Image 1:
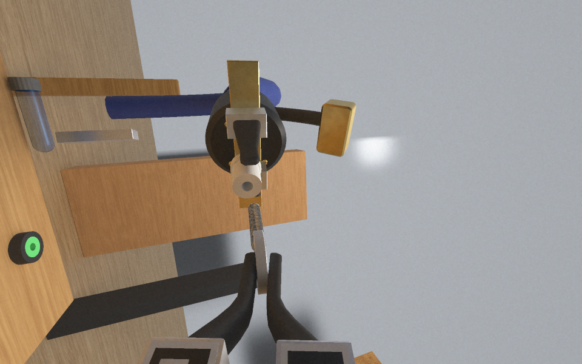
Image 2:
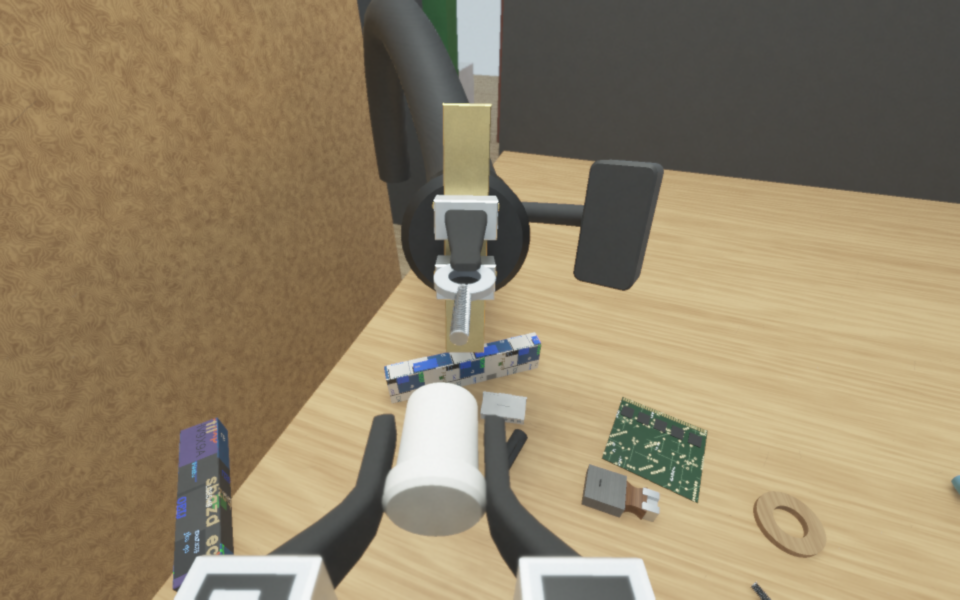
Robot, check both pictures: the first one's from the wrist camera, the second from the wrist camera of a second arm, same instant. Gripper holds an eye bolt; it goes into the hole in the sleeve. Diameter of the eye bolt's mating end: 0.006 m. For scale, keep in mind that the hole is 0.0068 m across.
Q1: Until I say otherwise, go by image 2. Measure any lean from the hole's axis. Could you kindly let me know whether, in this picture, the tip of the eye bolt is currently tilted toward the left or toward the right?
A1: The tip is tilted toward the left.
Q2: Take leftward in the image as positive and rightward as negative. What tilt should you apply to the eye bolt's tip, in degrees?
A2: -2°
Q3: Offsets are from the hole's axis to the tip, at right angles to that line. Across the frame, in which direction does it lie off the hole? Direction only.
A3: right
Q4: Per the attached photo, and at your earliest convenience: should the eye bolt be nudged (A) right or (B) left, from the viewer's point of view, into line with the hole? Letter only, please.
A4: B
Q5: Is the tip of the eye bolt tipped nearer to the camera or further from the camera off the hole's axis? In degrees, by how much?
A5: further, 1°
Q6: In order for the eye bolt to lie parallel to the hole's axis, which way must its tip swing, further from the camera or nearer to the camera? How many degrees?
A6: nearer, 1°
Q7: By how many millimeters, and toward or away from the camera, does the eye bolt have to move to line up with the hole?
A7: 2.6 mm away from the camera.
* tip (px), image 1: [253, 207]
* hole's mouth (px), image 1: [247, 186]
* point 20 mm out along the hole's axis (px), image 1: [248, 207]
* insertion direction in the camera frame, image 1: [-0.18, -0.53, 0.83]
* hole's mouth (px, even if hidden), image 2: [442, 408]
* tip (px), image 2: [458, 338]
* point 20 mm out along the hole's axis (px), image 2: [446, 355]
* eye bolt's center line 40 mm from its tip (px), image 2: [465, 273]
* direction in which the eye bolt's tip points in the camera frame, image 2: [-0.03, 0.55, -0.83]
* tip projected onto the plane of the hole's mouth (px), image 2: [456, 401]
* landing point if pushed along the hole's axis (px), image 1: [251, 181]
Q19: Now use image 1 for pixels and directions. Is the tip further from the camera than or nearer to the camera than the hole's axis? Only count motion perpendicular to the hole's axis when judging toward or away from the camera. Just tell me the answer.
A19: nearer
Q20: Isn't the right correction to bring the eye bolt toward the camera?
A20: No
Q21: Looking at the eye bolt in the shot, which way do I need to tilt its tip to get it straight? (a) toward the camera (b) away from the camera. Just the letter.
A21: a
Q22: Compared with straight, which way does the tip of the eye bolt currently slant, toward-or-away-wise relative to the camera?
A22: Away from the camera
